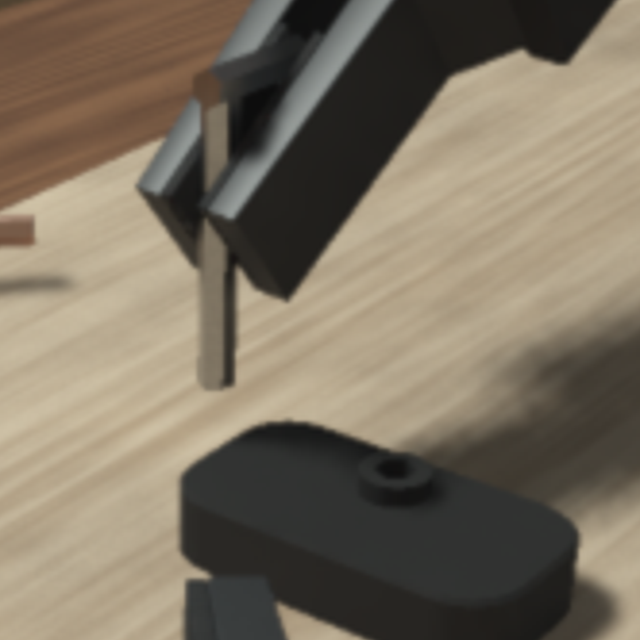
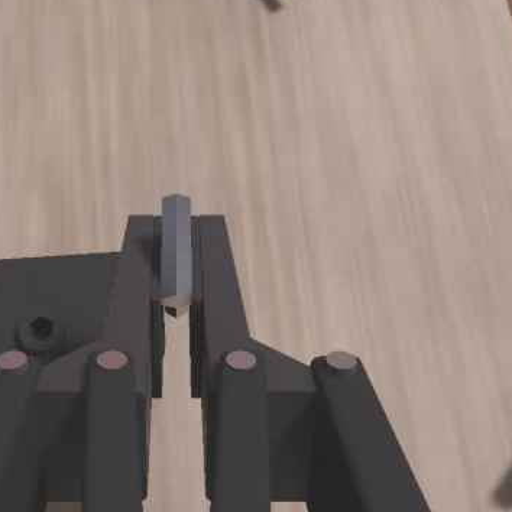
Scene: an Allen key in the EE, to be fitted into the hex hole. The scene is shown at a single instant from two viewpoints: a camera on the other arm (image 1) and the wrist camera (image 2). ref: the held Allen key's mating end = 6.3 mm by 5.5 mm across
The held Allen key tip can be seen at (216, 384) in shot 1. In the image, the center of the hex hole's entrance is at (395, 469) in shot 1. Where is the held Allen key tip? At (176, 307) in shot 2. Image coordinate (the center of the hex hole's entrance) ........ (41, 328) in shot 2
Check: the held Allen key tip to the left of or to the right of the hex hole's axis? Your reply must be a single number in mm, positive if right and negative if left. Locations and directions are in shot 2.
+33.7
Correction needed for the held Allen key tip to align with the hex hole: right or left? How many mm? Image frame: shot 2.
Left, 33.7 mm
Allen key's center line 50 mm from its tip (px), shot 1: (220, 83)
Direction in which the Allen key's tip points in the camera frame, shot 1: [0.04, 0.81, 0.58]
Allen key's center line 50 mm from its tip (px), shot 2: (176, 215)
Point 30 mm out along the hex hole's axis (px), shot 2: (20, 283)
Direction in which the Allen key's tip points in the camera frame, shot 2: [0.00, 0.41, 0.91]
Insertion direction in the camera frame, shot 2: [0.00, 0.41, 0.91]
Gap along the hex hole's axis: 4.7 mm
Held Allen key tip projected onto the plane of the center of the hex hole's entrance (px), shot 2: (176, 313)
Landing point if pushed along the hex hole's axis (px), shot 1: (215, 409)
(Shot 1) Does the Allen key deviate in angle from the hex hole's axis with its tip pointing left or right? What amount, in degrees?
0 degrees
